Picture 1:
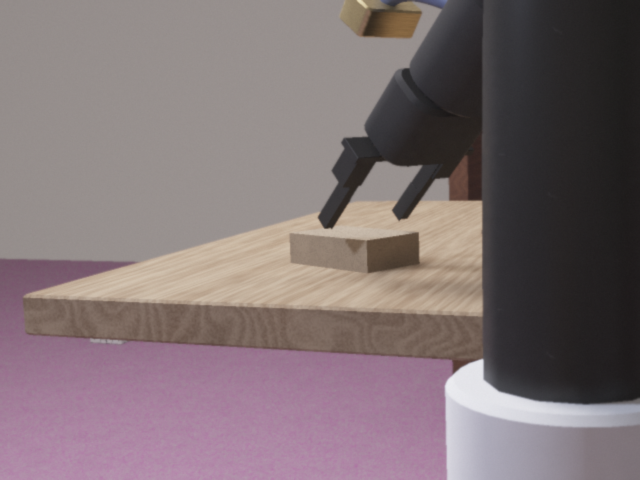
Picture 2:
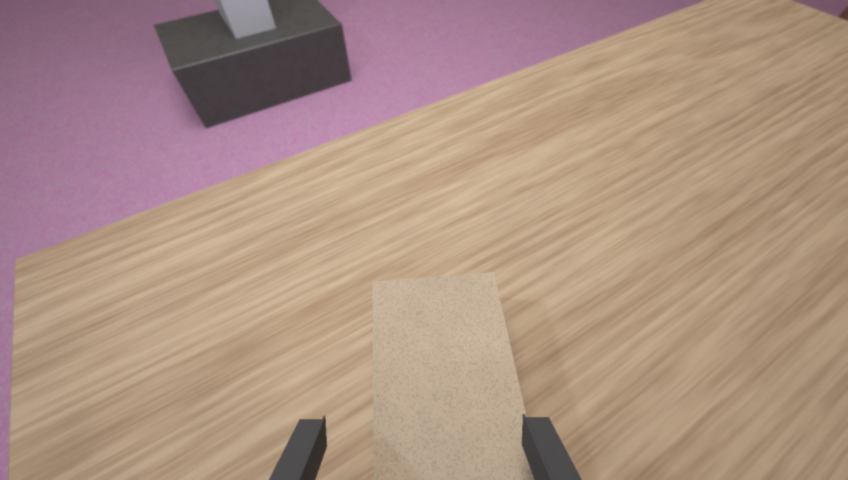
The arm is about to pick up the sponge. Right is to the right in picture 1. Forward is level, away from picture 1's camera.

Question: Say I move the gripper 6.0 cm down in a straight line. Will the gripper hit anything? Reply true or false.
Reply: true
